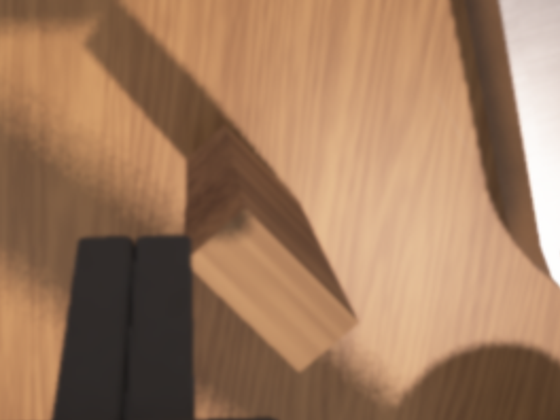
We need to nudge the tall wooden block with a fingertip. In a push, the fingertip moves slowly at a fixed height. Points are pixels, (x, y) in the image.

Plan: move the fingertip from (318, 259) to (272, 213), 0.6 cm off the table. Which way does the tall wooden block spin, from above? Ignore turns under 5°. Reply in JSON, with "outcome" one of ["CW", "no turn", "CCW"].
{"outcome": "no turn"}
